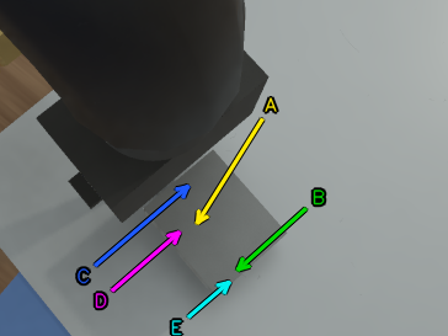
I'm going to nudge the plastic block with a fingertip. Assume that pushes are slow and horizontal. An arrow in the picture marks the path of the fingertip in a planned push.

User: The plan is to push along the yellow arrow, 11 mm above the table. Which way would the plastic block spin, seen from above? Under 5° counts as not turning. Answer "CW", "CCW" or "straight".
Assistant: CCW
